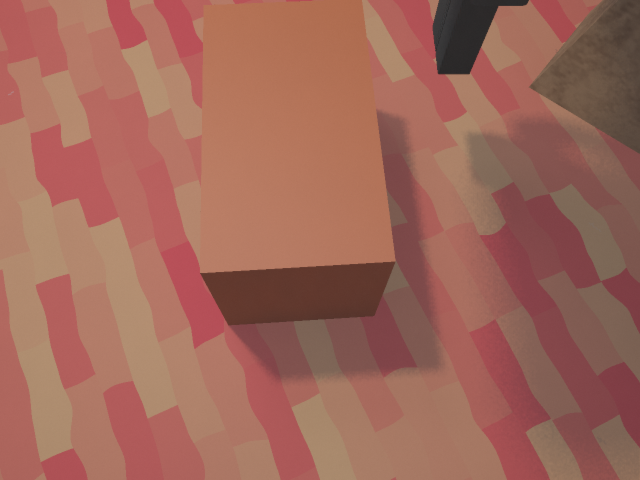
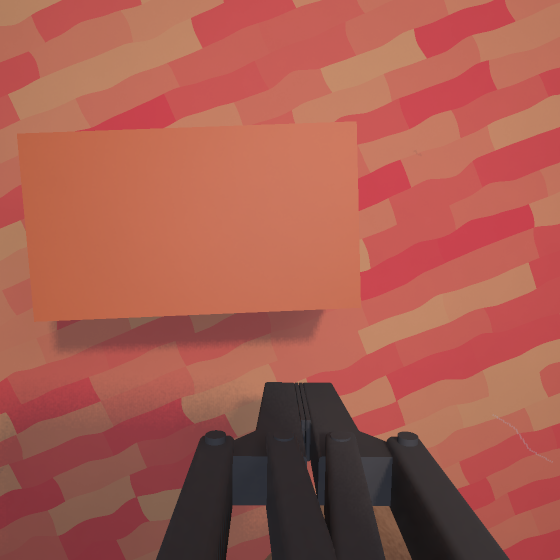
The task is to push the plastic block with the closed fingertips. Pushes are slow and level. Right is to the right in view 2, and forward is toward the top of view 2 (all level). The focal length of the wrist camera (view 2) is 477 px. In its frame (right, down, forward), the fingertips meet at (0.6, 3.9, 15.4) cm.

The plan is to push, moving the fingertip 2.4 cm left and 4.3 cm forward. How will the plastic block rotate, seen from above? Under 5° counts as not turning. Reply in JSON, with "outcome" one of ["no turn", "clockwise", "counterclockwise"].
{"outcome": "no turn"}
